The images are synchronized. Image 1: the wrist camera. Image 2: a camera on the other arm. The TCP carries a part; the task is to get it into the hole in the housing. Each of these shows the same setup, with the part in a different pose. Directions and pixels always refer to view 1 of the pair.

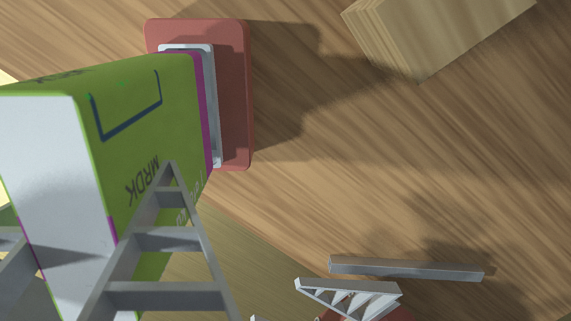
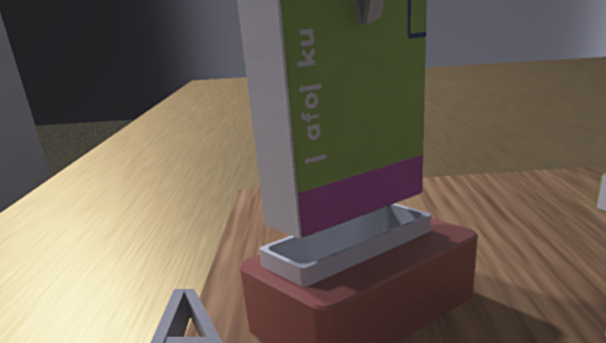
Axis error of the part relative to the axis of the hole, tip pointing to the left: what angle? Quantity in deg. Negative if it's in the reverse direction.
0
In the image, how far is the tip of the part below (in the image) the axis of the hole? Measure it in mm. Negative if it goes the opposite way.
0.0
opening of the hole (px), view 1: (192, 111)
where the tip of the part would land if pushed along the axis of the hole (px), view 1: (192, 111)

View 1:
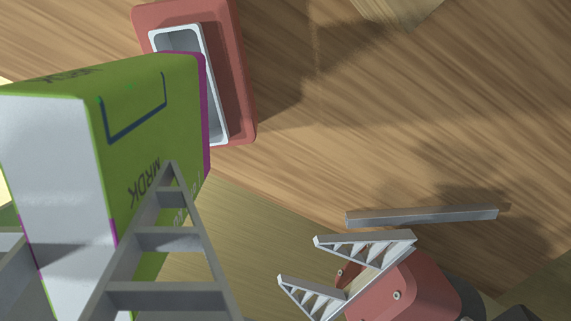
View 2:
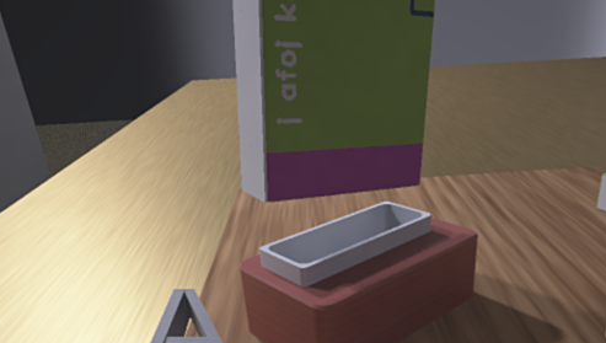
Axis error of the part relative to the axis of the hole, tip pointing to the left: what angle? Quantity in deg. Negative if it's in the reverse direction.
-1
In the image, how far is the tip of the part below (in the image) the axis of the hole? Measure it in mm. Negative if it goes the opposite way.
+6.0
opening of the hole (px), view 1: (191, 93)
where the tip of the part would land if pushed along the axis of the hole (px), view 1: (195, 103)
